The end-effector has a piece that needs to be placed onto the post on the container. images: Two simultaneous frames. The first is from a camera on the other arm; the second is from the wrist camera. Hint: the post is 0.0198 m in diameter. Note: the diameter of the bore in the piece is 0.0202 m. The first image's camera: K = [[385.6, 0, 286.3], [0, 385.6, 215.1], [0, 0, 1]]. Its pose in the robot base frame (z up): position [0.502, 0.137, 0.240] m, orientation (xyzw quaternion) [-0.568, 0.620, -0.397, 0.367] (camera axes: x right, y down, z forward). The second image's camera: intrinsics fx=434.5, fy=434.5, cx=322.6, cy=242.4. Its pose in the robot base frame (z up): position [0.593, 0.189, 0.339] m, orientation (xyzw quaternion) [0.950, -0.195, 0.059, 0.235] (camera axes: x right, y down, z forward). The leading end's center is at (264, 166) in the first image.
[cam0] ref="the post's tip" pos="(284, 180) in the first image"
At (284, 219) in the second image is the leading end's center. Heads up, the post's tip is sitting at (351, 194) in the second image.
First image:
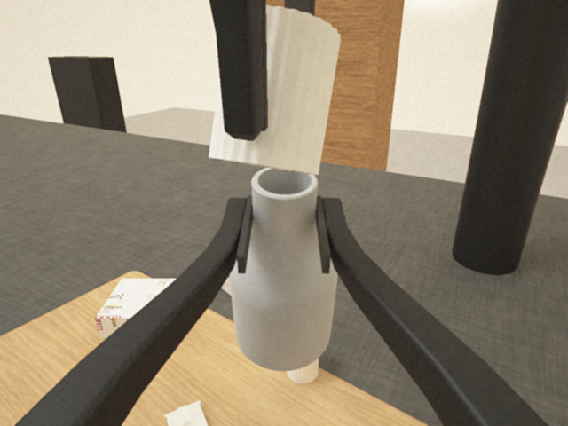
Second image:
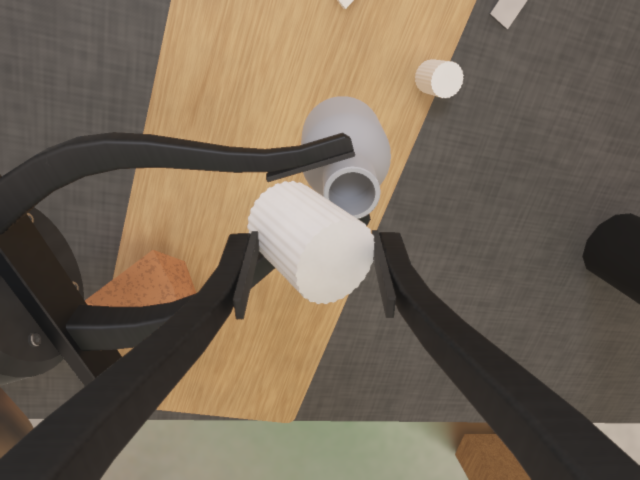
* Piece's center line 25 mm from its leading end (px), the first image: (281, 54)
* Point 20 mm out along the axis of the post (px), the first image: (285, 116)
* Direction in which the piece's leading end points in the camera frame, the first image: [-0.16, 0.98, 0.10]
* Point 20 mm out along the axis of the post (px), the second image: (356, 220)
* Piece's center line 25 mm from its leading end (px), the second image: (327, 254)
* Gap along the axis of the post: 16.6 mm
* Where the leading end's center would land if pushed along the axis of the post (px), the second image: (287, 197)
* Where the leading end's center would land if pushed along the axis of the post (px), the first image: (265, 224)
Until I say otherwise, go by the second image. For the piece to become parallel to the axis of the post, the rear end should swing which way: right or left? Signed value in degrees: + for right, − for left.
-31
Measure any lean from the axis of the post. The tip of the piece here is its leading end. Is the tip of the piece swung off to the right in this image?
No.
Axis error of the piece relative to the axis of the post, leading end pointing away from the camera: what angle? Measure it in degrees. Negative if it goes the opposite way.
-1
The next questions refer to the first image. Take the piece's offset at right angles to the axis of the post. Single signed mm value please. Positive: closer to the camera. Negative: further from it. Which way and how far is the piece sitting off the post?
21.7
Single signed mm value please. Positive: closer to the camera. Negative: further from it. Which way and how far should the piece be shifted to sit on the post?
-21.7
